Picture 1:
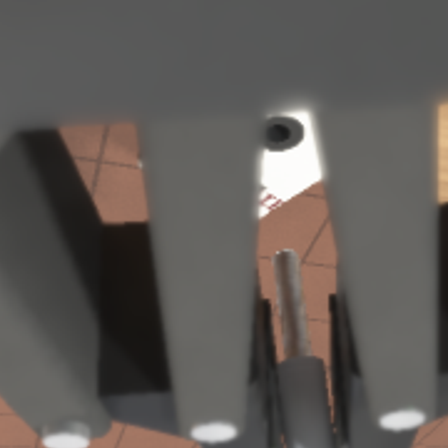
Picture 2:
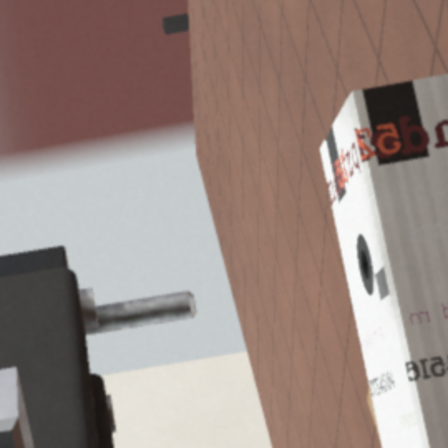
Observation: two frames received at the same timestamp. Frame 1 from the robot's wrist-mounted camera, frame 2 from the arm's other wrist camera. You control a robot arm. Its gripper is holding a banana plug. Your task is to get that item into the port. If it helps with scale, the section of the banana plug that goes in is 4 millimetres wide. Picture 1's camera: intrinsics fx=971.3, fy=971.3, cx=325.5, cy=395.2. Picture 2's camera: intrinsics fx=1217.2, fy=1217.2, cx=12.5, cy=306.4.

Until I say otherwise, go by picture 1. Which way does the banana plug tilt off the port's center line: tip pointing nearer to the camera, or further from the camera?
Nearer
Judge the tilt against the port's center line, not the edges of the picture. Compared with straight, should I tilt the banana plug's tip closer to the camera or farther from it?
Farther from the camera.
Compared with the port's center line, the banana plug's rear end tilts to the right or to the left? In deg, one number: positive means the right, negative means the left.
3.6
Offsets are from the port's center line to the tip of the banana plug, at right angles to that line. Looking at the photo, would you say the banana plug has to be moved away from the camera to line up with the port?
Yes
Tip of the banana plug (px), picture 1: x=285, y=253
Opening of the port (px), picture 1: x=277, y=133
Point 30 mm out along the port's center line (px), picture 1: x=287, y=292
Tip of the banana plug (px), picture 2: x=194, y=303
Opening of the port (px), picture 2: x=365, y=264
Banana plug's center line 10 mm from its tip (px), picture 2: x=125, y=315
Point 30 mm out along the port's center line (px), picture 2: x=156, y=300
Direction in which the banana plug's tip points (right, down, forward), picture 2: [0.97, -0.16, -0.18]
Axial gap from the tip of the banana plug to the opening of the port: 24.8 mm
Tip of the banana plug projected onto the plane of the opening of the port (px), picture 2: x=370, y=273
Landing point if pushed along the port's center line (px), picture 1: x=277, y=123
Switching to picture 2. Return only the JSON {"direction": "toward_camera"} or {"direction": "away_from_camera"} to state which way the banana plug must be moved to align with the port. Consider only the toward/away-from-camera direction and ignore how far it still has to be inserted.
{"direction": "away_from_camera"}
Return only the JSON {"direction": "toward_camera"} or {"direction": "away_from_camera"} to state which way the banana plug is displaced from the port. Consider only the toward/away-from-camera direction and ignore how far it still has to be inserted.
{"direction": "toward_camera"}
